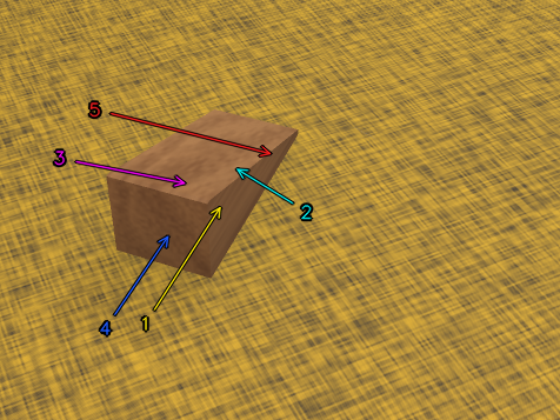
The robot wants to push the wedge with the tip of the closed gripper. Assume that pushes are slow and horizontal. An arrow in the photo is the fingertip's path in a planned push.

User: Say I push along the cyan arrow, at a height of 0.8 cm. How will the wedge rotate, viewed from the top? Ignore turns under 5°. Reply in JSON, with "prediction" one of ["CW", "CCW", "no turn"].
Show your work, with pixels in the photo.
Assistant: The push goes from (292, 203) to (237, 169).
In the photo, it goes mostly left.
The center of mass is at (198, 184). Projected to the push's height, it's at (198, 194).
The push's line passes above the center of mass.
Pushing left, above the center of mass, turns it counterclockwise.
Answer: {"prediction": "CCW"}
